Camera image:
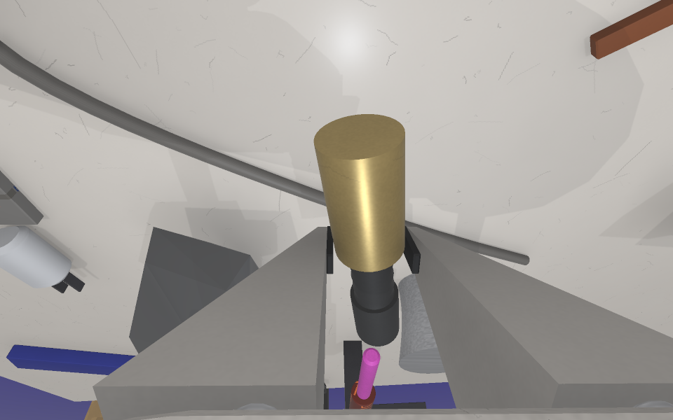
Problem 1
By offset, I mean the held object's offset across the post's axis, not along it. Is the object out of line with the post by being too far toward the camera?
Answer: Yes
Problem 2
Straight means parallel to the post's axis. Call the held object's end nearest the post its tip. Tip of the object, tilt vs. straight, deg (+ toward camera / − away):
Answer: 4.4°
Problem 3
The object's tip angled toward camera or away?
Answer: toward
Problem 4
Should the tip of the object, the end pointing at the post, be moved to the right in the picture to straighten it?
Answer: No
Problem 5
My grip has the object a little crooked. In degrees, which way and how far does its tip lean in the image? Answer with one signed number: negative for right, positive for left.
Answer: -9.2°
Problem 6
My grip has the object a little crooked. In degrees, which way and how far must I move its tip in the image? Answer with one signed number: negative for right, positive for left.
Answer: 9.2°
